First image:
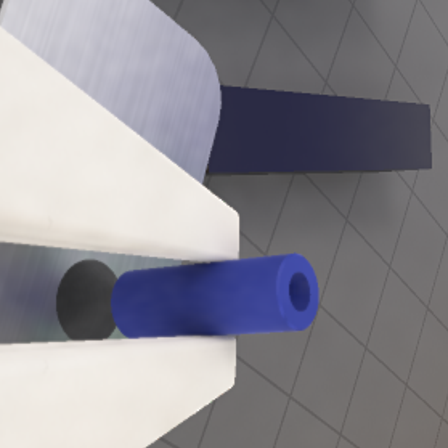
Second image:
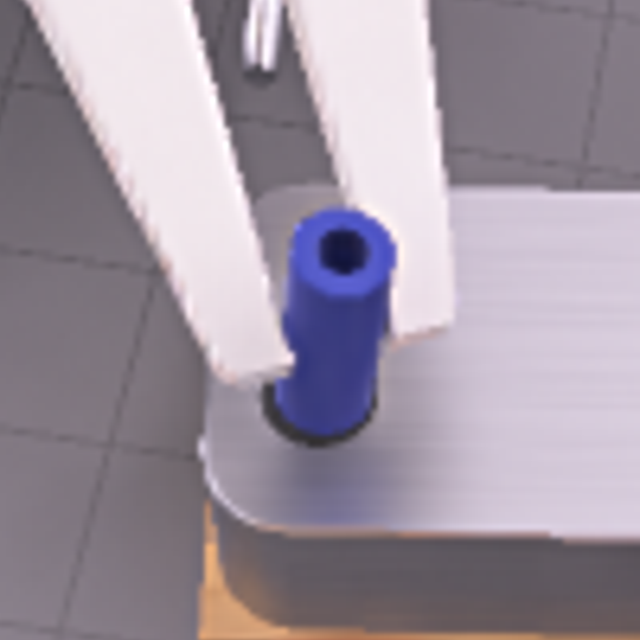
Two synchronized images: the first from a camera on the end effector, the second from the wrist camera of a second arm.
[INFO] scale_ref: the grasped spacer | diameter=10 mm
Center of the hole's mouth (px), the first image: (90, 302)
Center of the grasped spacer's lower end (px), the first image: (135, 305)
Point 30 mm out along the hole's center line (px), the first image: (253, 308)
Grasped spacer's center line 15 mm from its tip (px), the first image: (220, 298)
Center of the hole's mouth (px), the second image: (319, 395)
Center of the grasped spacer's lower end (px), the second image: (323, 390)
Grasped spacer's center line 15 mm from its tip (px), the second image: (334, 318)
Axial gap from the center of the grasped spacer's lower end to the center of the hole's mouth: 0.0060 m
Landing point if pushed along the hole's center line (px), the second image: (325, 420)
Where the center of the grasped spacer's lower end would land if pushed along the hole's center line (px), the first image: (106, 304)
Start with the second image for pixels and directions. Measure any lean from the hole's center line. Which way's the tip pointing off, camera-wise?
Away from the camera.
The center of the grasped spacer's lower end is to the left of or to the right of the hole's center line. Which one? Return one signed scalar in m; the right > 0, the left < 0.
0.0005
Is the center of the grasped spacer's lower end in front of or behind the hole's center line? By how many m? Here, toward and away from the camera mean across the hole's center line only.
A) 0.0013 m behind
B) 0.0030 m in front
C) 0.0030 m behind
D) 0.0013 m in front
B
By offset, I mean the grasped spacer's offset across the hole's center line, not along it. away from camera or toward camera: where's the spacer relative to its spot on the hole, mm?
toward camera, 3.0 mm
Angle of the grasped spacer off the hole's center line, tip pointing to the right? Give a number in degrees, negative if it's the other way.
-6
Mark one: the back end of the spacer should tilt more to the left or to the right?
left
